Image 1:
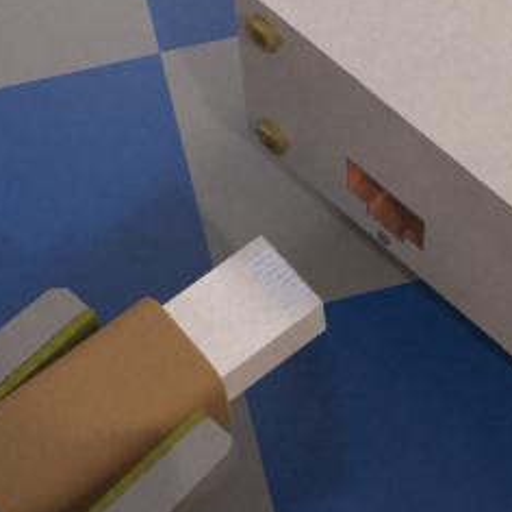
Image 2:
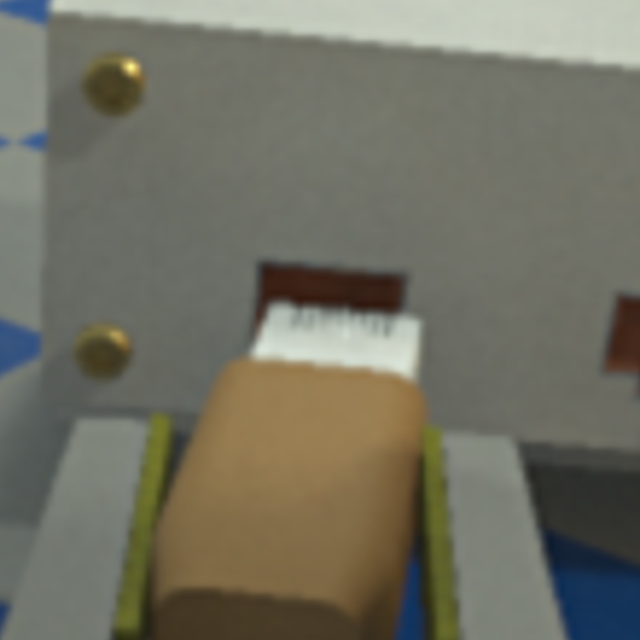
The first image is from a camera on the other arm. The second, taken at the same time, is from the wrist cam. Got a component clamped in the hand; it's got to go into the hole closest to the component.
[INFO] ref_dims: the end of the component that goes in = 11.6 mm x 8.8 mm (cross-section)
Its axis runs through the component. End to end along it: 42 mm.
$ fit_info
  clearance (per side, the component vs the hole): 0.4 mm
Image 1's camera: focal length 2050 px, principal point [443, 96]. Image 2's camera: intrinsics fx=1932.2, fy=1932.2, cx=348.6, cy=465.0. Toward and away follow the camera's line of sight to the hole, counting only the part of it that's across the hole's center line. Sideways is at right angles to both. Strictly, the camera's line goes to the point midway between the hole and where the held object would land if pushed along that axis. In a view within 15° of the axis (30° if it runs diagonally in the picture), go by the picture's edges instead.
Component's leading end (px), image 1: [294, 281]
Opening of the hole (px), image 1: [385, 204]
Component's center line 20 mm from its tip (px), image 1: [156, 383]
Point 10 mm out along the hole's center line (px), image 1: [328, 258]
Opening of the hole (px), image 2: [329, 307]
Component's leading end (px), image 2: [344, 349]
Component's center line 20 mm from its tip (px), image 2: [308, 477]
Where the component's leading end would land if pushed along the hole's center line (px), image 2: [343, 264]
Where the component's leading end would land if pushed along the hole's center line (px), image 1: [390, 192]

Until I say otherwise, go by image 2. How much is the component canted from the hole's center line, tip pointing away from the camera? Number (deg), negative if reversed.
-0.2

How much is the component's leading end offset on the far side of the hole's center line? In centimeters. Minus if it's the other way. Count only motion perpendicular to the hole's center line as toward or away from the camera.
-0.4

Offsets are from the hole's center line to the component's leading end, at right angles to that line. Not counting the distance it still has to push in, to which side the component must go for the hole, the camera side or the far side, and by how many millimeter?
To the far side, 4 mm.

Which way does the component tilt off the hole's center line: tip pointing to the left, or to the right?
Right

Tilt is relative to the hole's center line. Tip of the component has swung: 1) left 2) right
2
